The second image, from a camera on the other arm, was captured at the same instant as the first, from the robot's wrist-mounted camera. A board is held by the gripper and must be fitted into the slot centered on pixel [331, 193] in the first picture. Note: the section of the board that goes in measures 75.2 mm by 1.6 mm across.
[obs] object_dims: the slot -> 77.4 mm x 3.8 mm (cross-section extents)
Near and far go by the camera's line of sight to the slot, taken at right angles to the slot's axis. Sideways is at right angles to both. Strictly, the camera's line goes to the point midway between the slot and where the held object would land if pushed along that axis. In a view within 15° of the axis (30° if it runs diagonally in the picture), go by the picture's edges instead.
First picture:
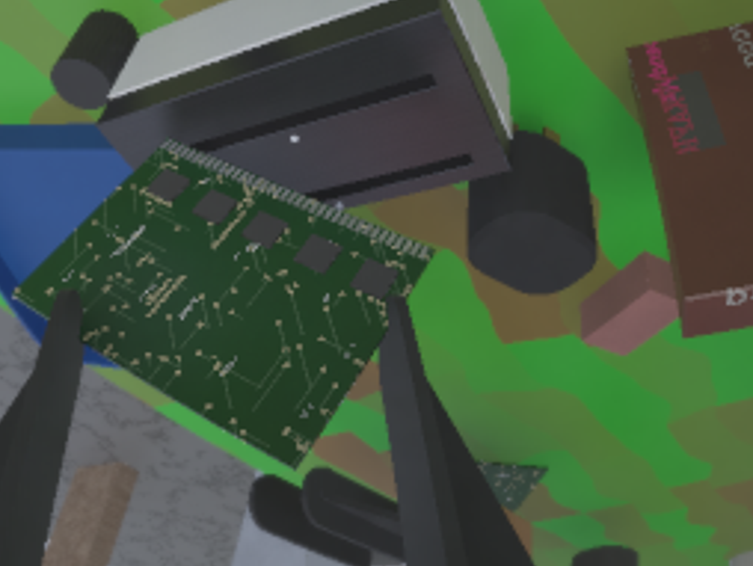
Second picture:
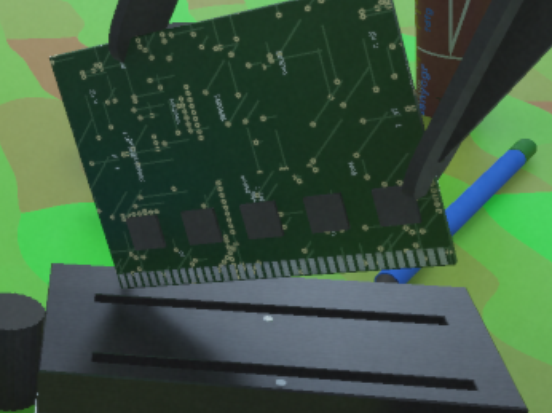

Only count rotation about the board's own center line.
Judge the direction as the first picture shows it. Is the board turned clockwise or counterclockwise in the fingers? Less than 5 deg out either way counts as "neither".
counterclockwise
